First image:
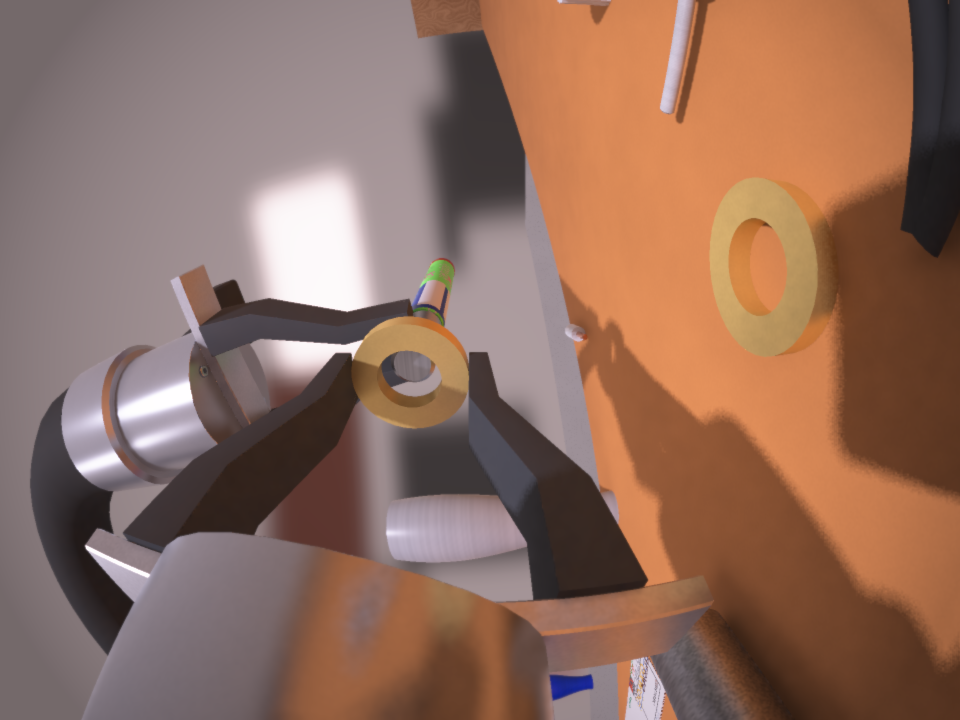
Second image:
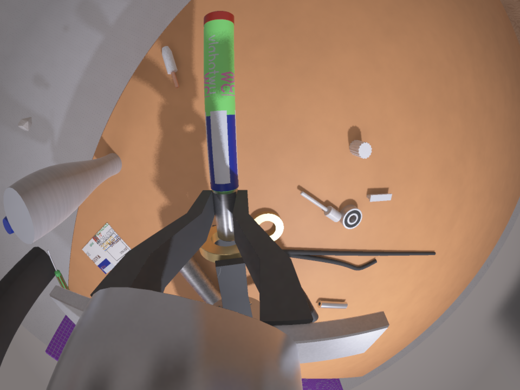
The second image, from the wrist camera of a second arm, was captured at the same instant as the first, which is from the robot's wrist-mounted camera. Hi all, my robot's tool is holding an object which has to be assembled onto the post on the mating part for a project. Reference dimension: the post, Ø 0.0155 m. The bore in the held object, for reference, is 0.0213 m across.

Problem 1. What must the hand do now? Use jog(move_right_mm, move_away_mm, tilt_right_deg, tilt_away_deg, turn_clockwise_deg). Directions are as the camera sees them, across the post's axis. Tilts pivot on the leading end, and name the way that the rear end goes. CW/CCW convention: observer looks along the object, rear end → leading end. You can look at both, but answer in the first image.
jog(-0.4, -1.8, 0, -1, 0)
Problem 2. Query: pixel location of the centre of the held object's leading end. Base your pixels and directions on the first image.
[412, 369]
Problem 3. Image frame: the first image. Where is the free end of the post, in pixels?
[412, 364]
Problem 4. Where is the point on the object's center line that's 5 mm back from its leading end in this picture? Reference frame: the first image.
[409, 377]
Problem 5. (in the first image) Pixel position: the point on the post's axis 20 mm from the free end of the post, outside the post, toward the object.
[403, 395]
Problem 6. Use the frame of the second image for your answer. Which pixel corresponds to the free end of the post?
[229, 236]
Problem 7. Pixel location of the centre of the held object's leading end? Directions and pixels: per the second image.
[226, 237]
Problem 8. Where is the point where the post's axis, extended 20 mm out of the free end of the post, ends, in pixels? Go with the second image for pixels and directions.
[231, 259]
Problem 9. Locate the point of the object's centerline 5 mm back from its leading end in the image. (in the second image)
[227, 243]
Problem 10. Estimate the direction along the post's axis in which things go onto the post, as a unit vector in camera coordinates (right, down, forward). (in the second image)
[-0.02, -0.93, -0.37]
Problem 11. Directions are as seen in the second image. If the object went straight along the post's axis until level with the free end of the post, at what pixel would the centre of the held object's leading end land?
[226, 236]
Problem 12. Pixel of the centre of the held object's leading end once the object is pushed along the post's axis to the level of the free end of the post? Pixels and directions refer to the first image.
[412, 369]
